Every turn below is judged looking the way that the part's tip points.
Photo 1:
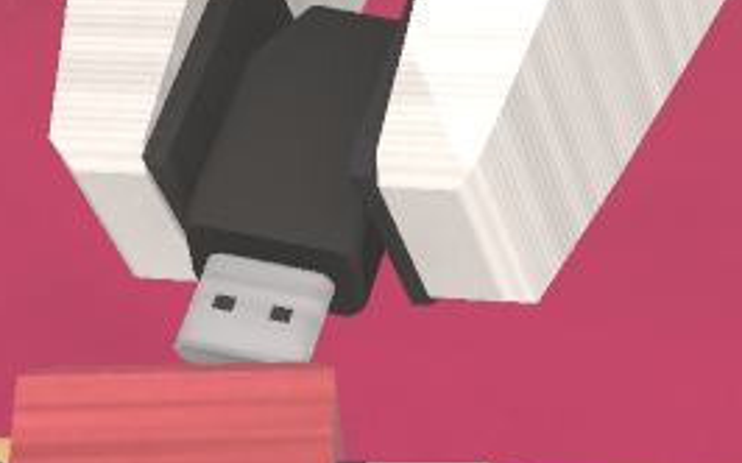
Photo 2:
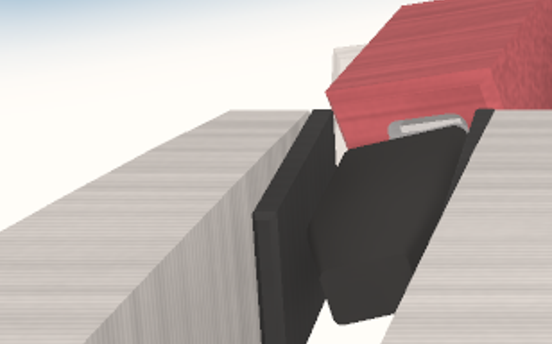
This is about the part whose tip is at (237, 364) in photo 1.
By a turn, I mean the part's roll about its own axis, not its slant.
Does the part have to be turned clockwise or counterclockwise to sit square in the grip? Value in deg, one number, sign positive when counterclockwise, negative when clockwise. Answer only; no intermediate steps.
-14

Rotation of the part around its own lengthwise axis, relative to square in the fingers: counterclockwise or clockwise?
Counterclockwise
